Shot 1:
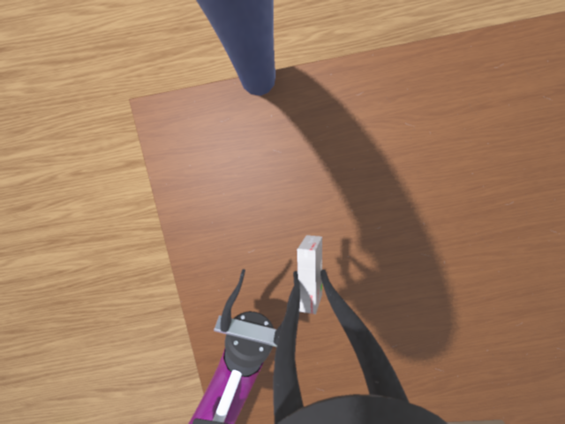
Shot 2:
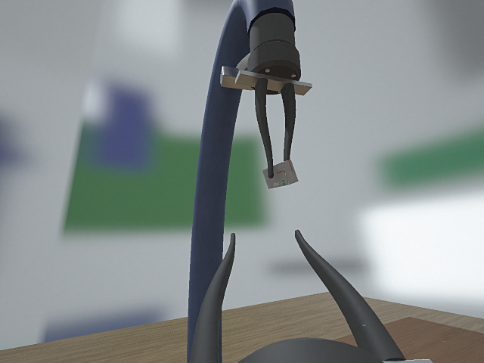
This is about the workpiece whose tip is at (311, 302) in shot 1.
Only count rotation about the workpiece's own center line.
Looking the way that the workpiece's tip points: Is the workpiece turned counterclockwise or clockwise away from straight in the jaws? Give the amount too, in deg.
20° clockwise
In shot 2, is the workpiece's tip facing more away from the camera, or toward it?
Toward
